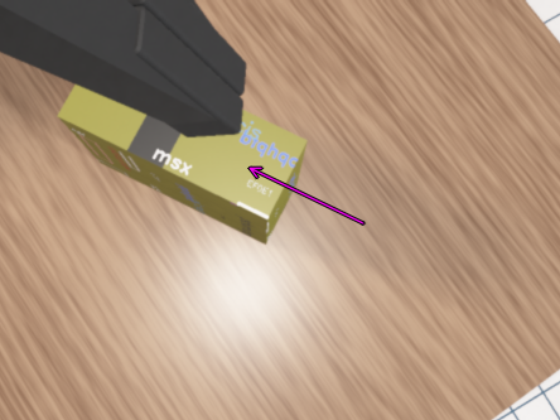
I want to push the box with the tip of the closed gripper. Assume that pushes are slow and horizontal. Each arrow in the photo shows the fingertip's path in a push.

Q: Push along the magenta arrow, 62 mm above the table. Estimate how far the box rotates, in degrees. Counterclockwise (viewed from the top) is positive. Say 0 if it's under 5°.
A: 0
